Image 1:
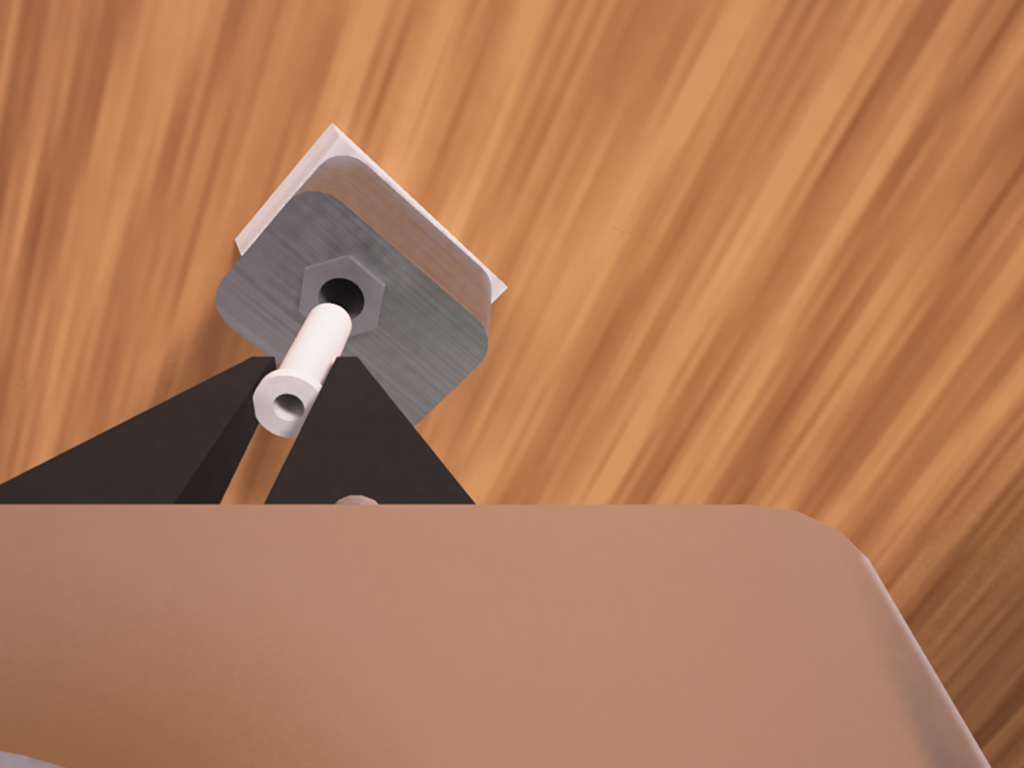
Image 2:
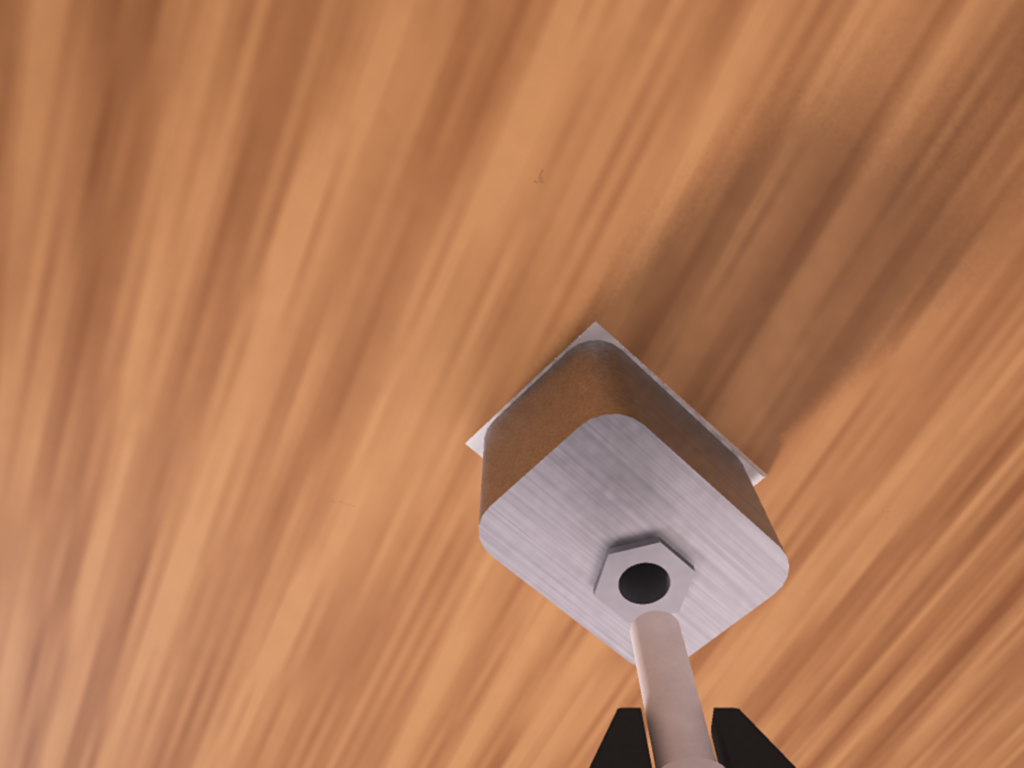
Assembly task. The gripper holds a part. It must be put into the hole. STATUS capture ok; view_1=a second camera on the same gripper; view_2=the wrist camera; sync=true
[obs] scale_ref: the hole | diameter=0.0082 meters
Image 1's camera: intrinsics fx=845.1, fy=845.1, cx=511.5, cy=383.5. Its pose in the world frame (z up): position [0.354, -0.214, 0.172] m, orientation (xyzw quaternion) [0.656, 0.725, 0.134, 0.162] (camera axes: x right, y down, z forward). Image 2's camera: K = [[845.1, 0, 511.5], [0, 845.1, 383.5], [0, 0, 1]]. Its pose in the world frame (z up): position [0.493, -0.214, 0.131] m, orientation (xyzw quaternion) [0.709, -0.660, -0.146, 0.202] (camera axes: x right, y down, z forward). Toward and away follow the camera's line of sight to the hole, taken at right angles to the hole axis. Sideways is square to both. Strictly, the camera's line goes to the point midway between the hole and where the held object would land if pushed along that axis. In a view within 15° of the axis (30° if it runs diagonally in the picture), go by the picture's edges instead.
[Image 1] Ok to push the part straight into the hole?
Yes. It's lined up and straight, so guide it straight in.
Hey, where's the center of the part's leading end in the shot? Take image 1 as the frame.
(329, 323)
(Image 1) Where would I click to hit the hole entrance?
(341, 299)
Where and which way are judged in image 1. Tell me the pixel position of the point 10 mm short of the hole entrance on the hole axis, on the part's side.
(330, 321)
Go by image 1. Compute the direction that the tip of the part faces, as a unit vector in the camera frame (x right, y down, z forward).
[0.00, -0.46, 0.89]
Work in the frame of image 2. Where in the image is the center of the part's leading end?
(655, 630)
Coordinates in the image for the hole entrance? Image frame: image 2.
(644, 583)
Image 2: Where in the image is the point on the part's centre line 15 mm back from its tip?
(673, 710)
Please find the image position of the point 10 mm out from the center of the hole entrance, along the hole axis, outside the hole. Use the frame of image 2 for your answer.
(654, 627)
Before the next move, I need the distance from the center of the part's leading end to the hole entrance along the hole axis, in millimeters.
10.6
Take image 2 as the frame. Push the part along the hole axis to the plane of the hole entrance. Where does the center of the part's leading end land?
(644, 583)
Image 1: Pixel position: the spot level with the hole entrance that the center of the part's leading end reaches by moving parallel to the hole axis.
(341, 300)
